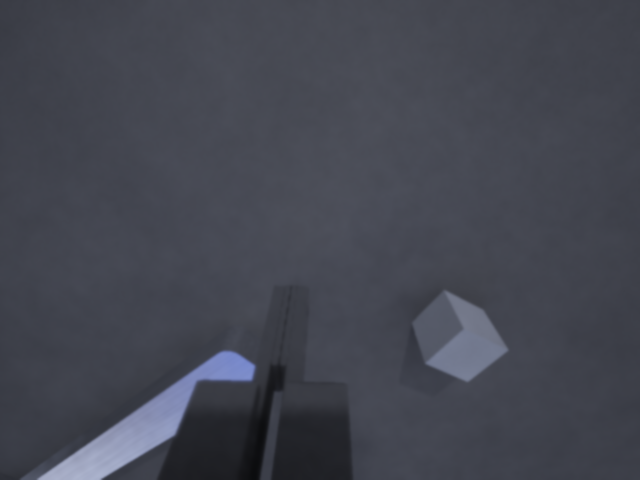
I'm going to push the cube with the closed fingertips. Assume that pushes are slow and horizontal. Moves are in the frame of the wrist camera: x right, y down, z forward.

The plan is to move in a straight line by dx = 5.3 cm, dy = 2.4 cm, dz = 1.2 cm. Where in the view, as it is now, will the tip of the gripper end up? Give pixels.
[429, 352]

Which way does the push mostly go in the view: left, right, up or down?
right

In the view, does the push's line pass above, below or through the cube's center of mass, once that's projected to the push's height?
Below it

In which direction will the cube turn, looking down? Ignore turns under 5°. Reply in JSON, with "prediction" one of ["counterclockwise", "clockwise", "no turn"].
{"prediction": "counterclockwise"}

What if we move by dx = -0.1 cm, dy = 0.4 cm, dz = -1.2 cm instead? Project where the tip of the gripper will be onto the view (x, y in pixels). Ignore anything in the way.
[284, 319]

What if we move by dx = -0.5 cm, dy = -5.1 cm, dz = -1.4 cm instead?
[271, 142]
